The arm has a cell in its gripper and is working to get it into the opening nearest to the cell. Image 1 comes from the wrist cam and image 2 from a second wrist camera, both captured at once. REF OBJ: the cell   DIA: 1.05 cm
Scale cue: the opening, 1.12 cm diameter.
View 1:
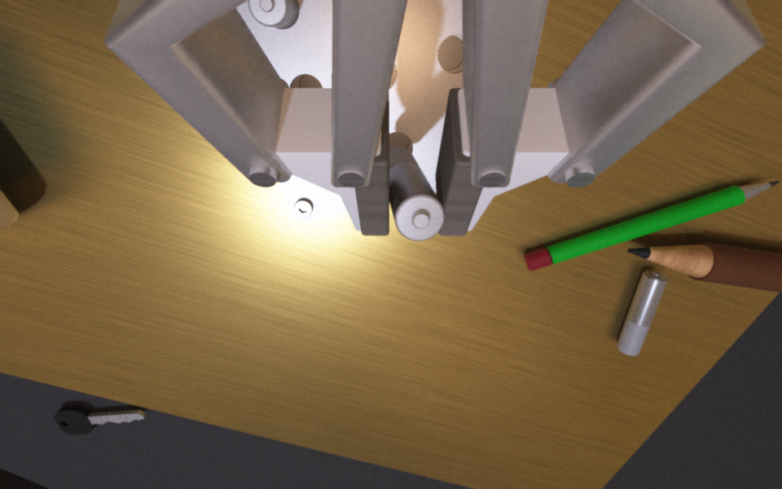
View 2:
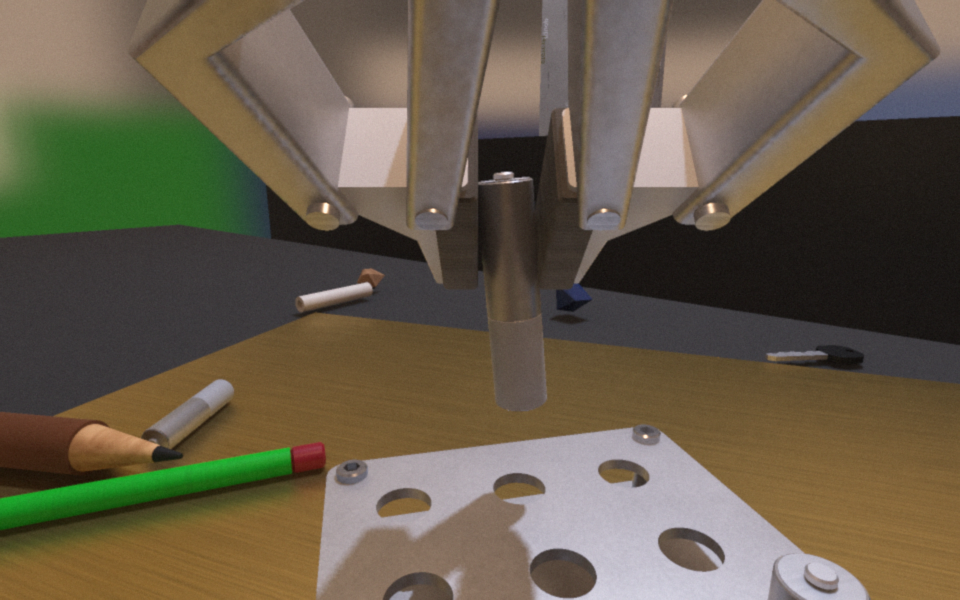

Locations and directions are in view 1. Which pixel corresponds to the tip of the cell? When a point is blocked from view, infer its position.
[397, 164]
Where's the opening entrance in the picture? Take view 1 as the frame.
[396, 148]
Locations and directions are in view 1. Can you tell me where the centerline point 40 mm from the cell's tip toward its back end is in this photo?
[417, 211]
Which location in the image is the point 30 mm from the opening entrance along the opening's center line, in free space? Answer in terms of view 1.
[398, 173]
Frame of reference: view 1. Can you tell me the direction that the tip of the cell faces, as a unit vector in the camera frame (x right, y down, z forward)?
[-0.09, -0.43, 0.90]
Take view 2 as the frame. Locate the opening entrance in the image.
[519, 487]
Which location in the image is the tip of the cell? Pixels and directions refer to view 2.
[521, 400]
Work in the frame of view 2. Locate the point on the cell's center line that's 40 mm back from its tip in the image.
[505, 202]
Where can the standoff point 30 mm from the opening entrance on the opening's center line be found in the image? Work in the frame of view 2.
[522, 355]
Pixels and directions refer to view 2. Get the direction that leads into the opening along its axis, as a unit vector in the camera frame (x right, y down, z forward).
[0.00, 0.97, 0.24]
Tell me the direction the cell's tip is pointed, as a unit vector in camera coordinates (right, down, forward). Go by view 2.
[0.09, 0.96, 0.25]
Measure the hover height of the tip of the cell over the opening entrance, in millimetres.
20 mm
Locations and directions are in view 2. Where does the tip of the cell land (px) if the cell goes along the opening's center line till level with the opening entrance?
[519, 487]
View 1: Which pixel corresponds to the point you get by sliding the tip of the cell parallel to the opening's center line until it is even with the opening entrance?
[396, 148]
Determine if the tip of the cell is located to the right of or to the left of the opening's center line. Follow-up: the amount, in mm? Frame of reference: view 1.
0 mm
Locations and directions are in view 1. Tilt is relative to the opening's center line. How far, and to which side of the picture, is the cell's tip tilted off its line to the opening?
5° to the left
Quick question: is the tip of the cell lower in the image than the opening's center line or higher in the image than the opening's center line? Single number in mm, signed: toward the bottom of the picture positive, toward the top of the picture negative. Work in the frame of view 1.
0
